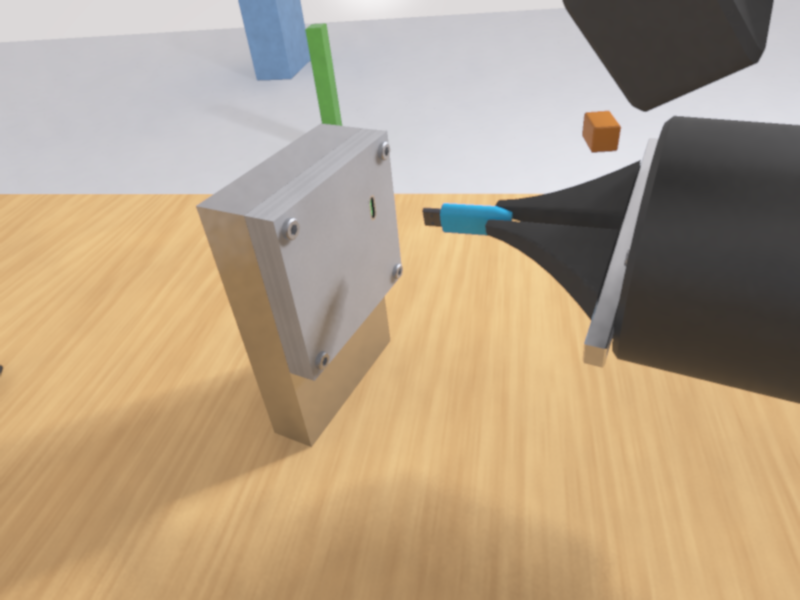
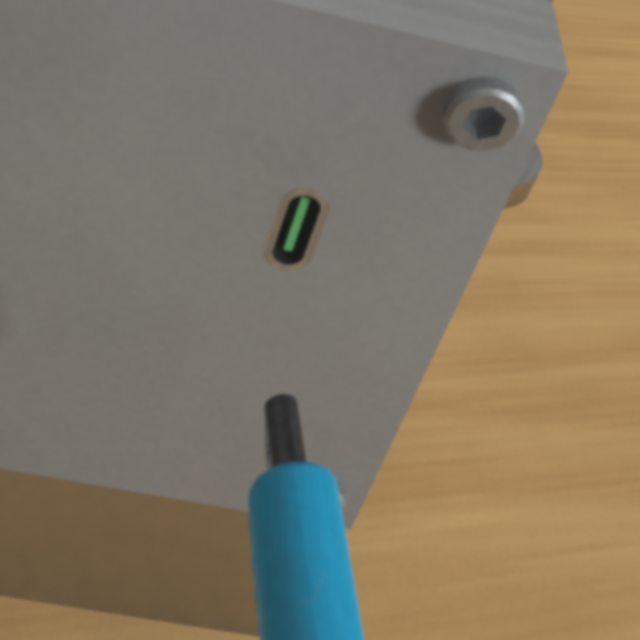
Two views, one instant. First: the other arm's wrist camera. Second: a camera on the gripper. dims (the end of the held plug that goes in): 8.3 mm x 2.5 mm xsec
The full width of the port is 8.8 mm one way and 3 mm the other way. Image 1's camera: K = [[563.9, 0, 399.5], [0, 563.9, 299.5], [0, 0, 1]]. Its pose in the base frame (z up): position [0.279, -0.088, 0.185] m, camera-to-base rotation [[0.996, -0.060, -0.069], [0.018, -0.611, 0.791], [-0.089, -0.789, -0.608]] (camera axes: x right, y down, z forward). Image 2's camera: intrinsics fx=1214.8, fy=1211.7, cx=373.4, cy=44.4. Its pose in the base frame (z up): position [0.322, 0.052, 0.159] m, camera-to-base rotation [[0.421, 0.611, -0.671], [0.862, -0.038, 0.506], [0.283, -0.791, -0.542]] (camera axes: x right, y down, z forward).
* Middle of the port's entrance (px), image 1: [372, 207]
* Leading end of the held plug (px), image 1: [423, 216]
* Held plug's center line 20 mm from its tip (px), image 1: [479, 220]
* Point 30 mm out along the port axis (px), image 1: [446, 220]
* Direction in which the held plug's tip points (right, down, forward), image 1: [-0.95, -0.11, 0.28]
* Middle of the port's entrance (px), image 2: [296, 230]
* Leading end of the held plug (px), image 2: [280, 425]
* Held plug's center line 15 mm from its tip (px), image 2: [307, 618]
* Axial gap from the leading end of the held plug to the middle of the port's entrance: 21 mm
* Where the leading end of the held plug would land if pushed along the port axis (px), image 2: [295, 230]
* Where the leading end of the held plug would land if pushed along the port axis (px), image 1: [372, 207]
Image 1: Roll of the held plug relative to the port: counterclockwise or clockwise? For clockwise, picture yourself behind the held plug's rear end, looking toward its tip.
Counterclockwise
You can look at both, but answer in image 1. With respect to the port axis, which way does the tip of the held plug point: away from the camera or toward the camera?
Toward
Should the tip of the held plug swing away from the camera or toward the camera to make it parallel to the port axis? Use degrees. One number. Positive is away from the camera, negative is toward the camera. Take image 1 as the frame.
9
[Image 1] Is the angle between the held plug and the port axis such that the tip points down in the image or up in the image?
Down
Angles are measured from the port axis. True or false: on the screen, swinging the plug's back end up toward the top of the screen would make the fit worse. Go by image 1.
True
